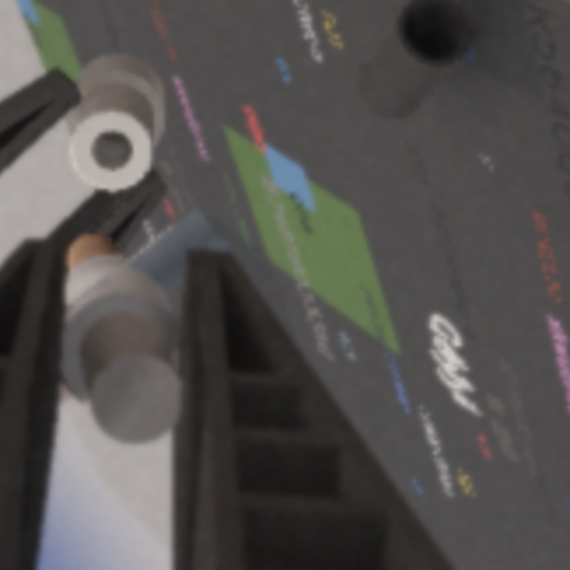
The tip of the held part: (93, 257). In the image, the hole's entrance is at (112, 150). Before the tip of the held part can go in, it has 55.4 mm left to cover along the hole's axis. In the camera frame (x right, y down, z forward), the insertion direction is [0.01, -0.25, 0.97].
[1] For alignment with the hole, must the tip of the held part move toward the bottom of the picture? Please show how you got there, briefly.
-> Tip at (93, 257), hole at (112, 150)
Gap along the axis ≈ 55.4 mm
Pushed straight in, it lands at (108, 135)
Its miss has a component of 14.5 px toward the top of the picture
Scale that way ≈ 6.9 px/mm
Offset = 14.5 / 6.9 = 2.1 mm
So: yes

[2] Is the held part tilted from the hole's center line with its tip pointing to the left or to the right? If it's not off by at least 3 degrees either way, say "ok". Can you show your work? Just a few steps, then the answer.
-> Tip at (93, 257)
30 mm back along its center line: (116, 333)
If it were straight, that would be at (80, 356)
The difference has a component of 36.1 px to the right
At about 10.66 px/mm, that's 36.1 / 10.66 = 3.4 mm
Its rear end leans asin(3.4 / 30) = 7° that way, so its tip points to the left
So: left

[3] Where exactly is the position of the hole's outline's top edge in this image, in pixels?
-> (111, 130)

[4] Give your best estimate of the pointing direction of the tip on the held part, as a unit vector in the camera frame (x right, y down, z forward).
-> [-0.10, -0.17, 0.98]

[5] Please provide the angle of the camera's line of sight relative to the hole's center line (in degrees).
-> 15 degrees

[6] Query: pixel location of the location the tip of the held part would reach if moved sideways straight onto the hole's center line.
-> (97, 276)

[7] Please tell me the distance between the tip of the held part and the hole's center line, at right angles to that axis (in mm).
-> 2.1 mm
